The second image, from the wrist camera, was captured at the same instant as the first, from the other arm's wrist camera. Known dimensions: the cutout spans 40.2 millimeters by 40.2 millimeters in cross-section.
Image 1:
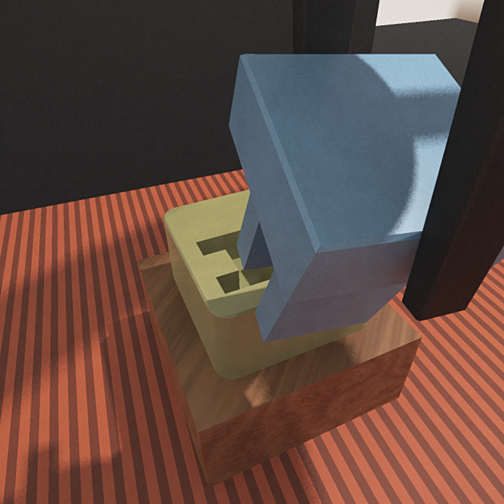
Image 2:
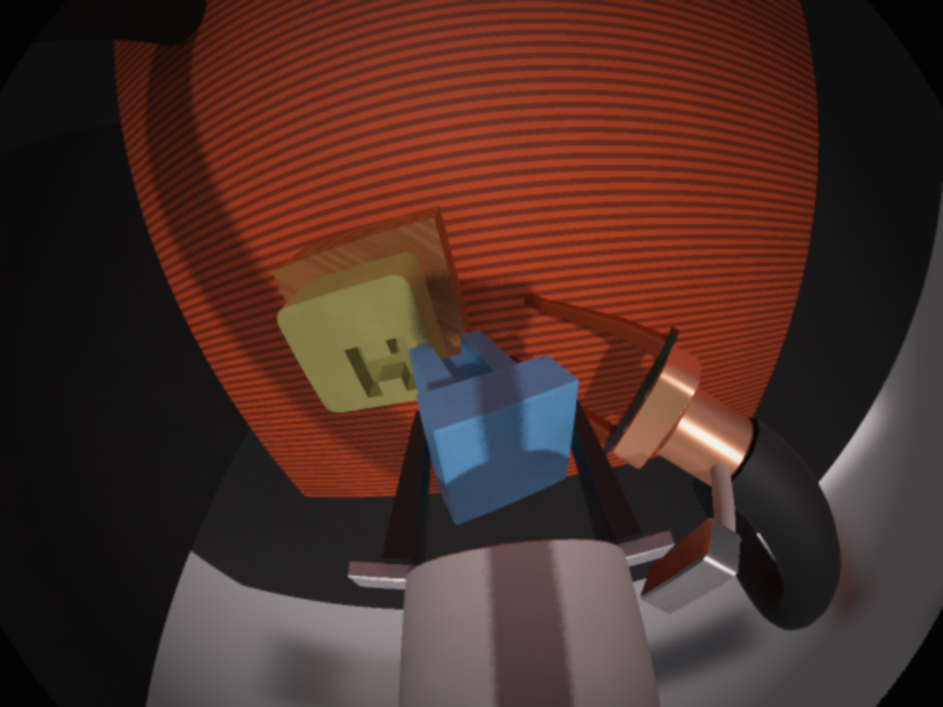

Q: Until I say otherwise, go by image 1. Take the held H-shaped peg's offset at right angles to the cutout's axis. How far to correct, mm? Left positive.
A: 22 mm

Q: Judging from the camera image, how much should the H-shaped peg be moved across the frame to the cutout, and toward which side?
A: 22 mm toward the left

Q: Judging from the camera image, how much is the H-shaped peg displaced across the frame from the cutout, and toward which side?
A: 22 mm toward the right

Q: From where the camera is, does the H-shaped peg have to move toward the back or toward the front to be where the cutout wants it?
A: back

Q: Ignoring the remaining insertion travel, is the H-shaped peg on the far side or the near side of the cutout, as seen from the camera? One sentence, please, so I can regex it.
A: It is on the near side.

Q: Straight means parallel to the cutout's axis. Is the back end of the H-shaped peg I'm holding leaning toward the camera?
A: Yes.

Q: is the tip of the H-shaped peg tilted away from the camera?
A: yes

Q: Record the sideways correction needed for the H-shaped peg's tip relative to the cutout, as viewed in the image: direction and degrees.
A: Right, 11°

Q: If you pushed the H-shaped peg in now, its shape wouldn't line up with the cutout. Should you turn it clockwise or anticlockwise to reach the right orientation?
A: Turn it anticlockwise.
